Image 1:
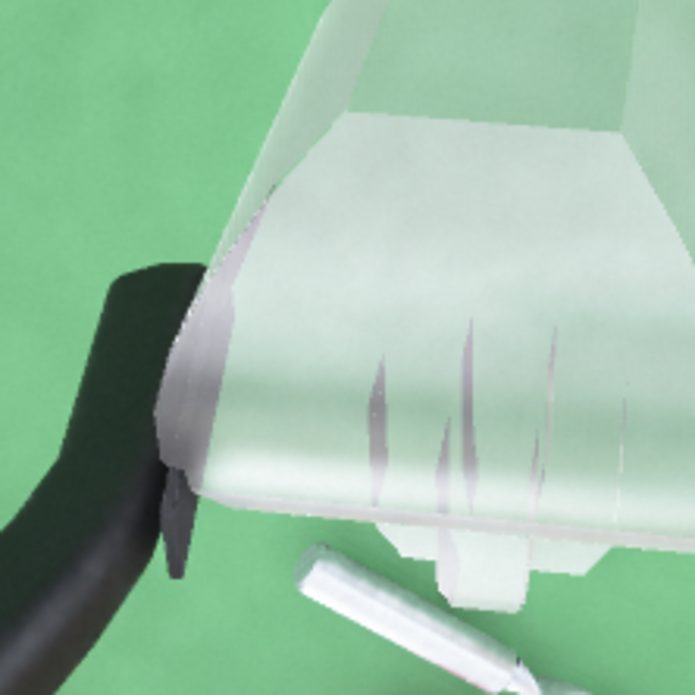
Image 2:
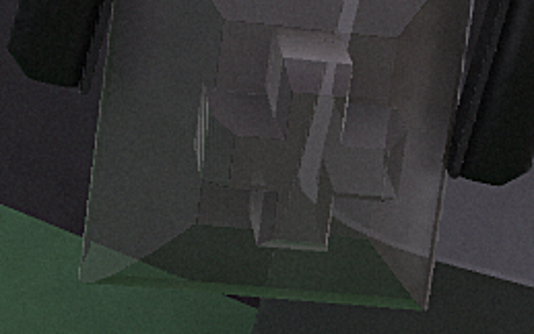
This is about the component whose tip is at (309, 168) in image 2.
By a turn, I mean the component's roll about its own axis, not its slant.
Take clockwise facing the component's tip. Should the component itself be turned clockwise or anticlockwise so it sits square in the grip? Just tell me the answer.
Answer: Clockwise

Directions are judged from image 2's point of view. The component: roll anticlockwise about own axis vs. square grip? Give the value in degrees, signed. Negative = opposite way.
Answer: 8

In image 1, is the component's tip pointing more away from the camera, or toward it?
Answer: Away
